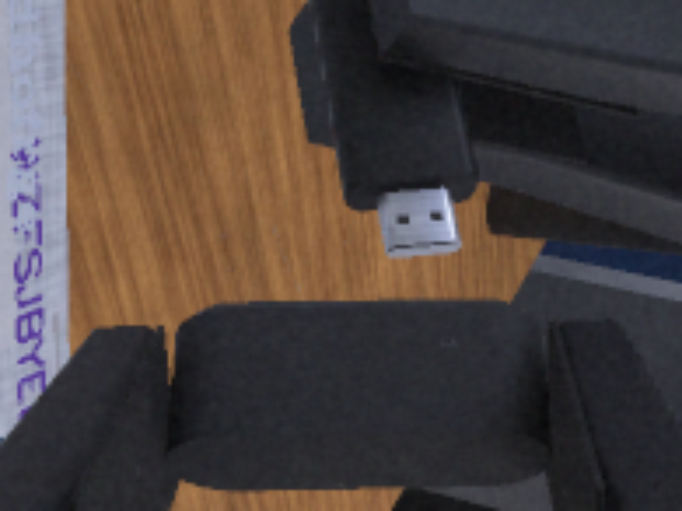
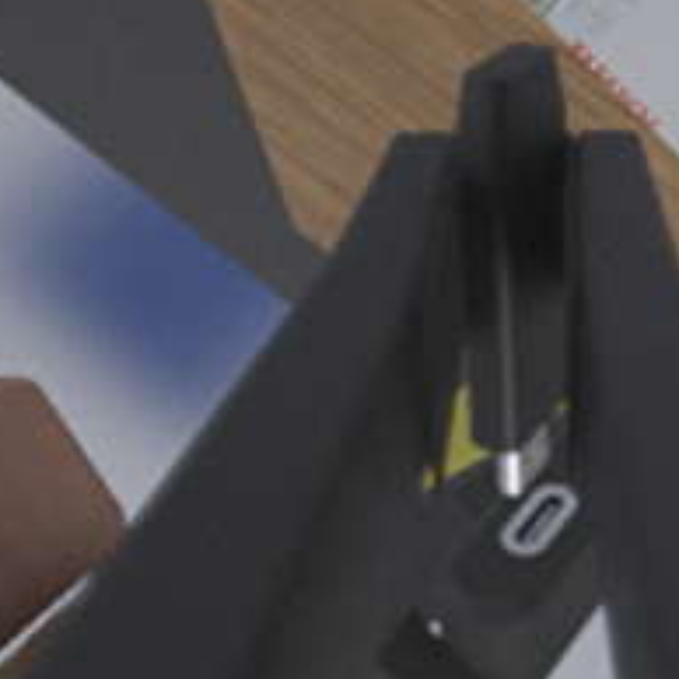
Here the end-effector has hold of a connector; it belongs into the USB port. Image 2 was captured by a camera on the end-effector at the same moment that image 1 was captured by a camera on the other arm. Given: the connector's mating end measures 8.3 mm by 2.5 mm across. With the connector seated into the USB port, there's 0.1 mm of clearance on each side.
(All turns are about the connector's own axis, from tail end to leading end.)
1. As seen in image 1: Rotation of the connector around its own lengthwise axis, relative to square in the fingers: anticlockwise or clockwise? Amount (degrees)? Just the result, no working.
24° anticlockwise

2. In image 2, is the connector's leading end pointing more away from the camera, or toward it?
Away
